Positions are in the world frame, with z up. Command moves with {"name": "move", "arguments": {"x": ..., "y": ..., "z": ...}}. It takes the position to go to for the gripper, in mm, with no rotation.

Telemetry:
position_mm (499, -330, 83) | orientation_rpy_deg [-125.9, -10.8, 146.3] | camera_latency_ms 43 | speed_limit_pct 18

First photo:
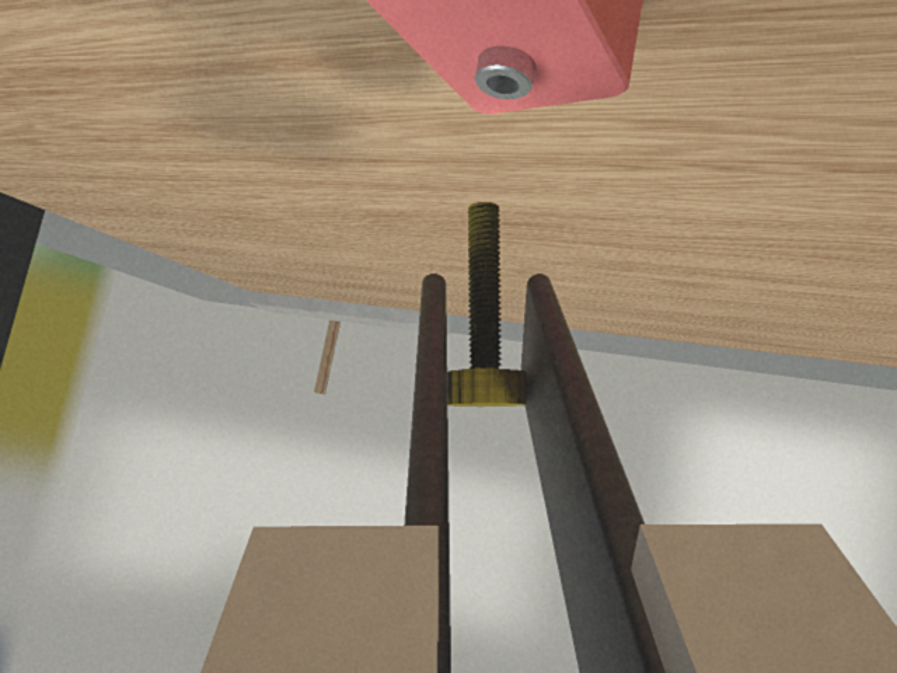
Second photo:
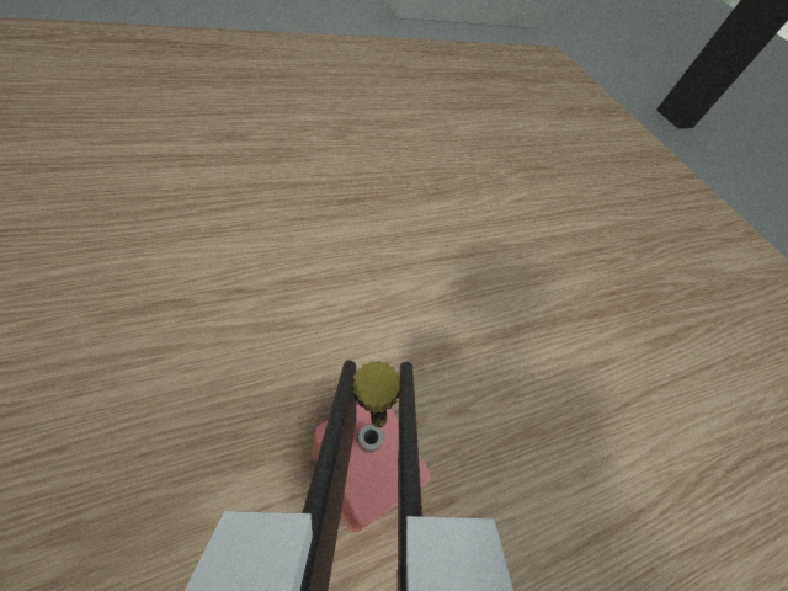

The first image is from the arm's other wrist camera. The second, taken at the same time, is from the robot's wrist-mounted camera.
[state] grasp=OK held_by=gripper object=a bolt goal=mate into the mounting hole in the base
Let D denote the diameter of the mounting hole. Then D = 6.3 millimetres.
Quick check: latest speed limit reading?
18%
